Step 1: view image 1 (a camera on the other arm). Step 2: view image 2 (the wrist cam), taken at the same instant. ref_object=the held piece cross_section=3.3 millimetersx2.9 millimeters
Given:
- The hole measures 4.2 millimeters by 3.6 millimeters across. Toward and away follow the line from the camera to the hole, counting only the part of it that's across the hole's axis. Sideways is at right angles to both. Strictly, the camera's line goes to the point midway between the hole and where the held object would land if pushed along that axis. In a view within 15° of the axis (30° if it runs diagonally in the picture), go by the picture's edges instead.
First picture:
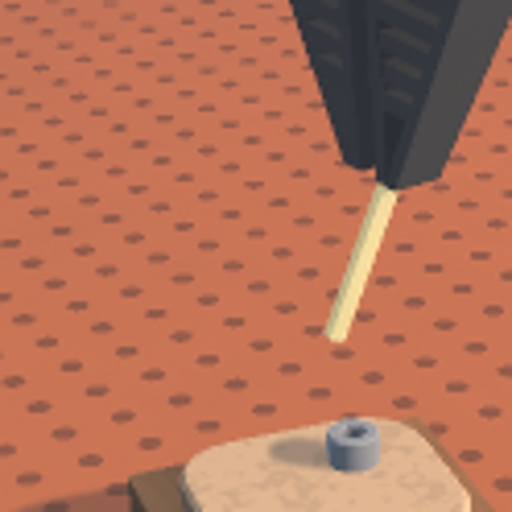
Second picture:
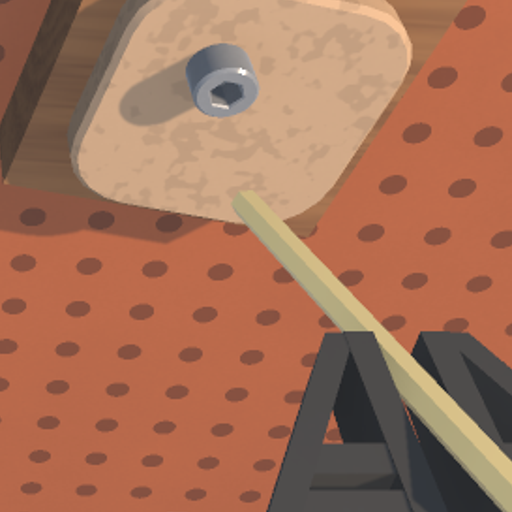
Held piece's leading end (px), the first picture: (334, 337)
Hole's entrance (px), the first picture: (352, 431)
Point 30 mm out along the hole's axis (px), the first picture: (345, 250)
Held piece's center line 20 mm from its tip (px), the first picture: (377, 217)
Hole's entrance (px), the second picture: (226, 95)
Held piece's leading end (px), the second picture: (244, 201)
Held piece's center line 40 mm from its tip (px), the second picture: (457, 433)
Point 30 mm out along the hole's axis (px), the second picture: (292, 290)
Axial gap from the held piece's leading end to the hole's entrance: 15.9 mm
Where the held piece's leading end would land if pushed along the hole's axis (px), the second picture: (213, 106)
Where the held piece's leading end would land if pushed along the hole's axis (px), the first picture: (337, 431)

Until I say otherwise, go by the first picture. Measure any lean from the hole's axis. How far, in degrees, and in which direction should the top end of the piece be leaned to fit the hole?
20° to the left

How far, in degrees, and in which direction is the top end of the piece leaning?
20° to the right

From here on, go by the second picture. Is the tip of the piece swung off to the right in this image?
No.

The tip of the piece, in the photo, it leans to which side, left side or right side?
left
